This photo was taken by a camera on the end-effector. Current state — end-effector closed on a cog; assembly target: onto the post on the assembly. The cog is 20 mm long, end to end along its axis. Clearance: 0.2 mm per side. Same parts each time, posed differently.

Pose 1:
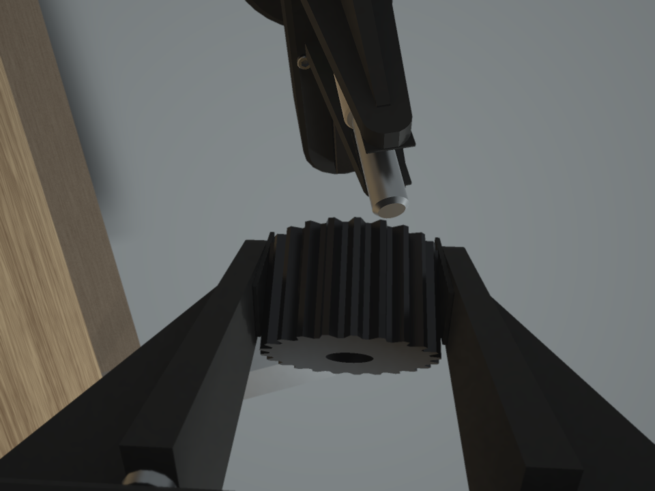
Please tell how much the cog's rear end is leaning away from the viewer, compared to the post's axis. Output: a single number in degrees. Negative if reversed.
2
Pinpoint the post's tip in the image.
[391, 210]
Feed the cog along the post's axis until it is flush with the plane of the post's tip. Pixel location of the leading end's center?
[341, 199]

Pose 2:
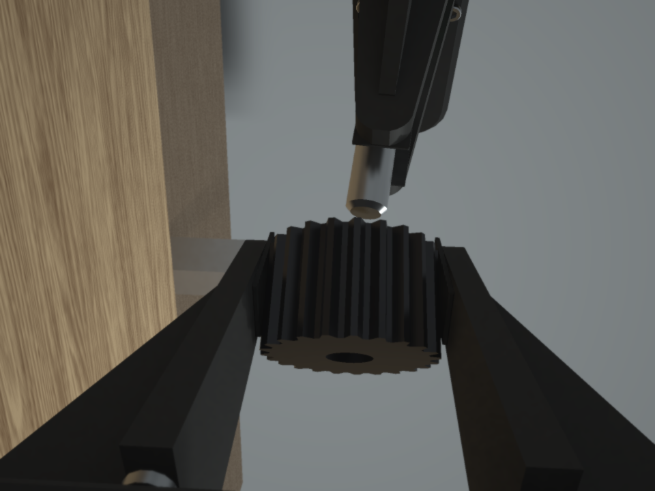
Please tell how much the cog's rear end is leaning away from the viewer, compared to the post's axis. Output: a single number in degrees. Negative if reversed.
-4
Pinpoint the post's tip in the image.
[365, 213]
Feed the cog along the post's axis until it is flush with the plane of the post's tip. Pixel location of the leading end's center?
[359, 215]

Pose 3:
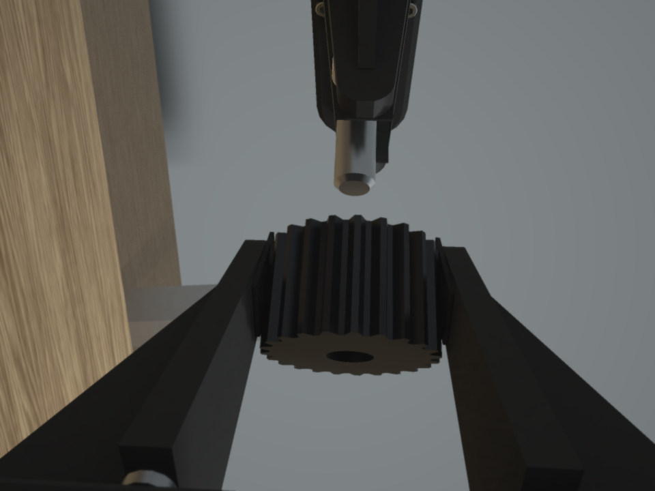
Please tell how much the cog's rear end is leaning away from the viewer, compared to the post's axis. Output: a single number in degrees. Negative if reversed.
-1
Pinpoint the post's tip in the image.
[354, 188]
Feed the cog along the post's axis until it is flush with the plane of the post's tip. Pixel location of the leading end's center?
[355, 198]

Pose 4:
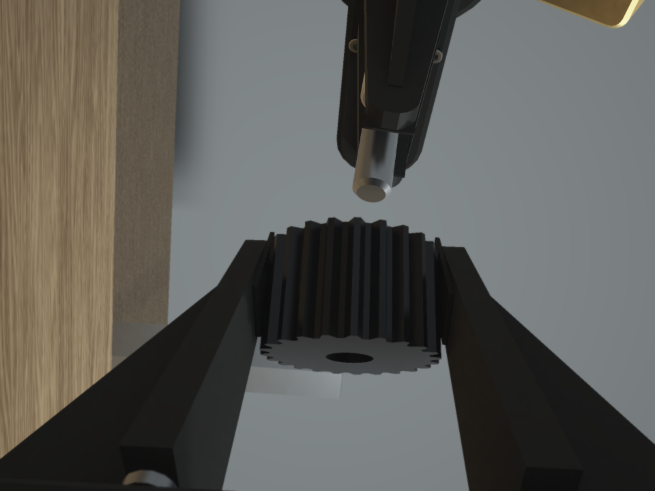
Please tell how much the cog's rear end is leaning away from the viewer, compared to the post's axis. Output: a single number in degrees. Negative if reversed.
7
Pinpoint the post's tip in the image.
[371, 193]
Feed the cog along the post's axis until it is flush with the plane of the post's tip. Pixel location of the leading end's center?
[362, 191]

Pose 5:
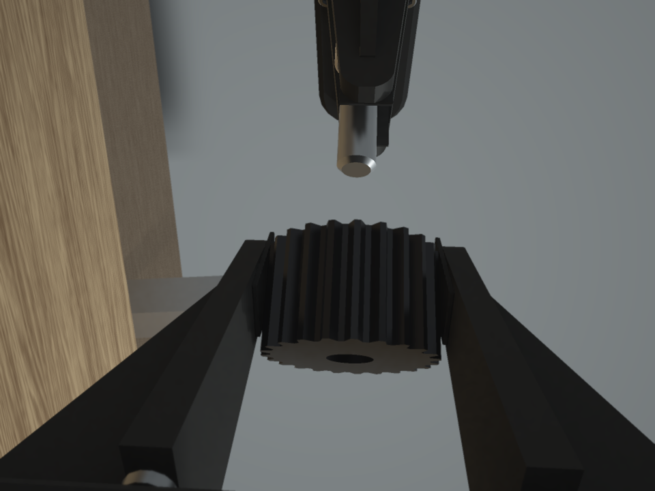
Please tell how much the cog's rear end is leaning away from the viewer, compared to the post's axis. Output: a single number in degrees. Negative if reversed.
0
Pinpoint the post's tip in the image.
[356, 170]
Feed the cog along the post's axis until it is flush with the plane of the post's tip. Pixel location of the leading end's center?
[356, 169]

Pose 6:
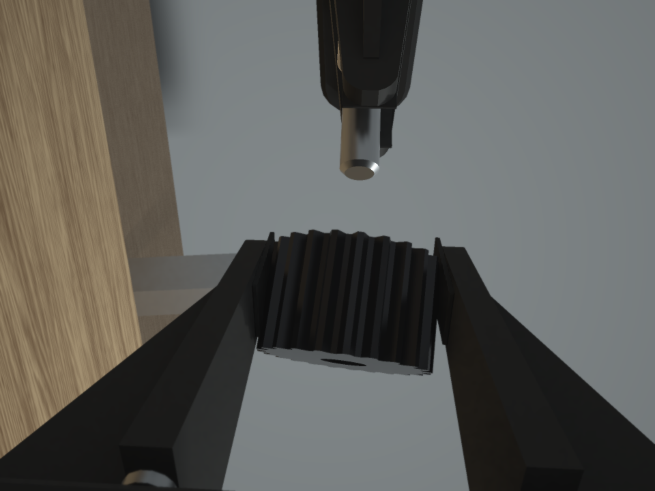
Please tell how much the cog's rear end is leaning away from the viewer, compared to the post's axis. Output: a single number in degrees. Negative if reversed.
4
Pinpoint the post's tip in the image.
[359, 173]
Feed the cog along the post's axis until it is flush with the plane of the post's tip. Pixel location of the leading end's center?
[359, 173]

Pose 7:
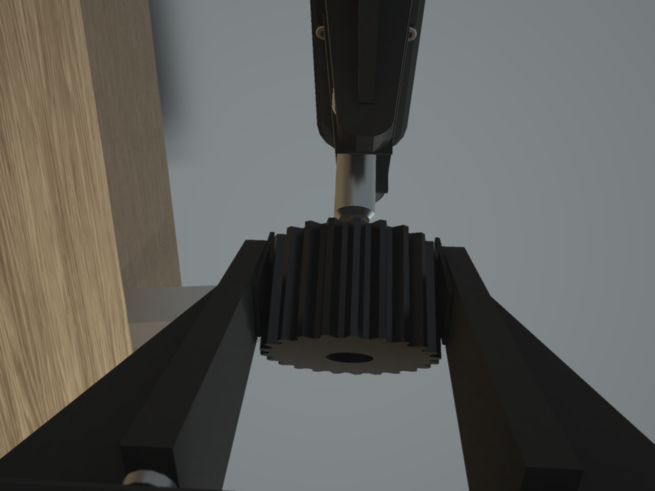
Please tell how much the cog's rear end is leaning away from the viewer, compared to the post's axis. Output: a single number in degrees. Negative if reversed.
0
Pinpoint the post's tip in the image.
[354, 220]
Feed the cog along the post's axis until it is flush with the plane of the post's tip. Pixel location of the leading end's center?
[354, 220]

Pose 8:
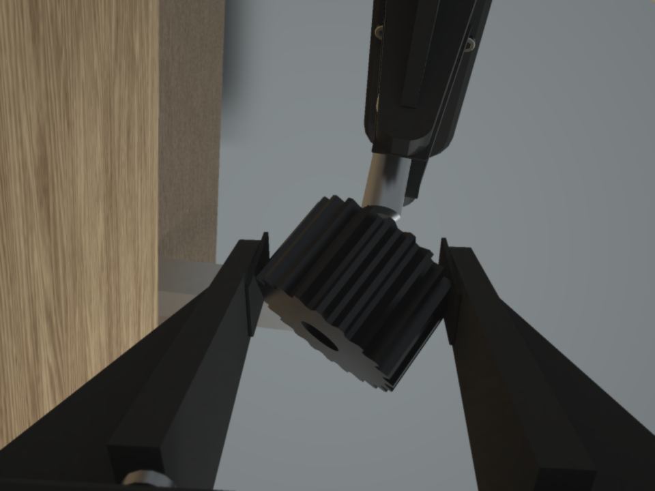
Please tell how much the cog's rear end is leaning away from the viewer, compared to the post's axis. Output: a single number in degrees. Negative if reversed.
1
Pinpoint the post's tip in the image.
[379, 220]
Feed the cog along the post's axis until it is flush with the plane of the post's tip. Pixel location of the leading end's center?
[389, 219]
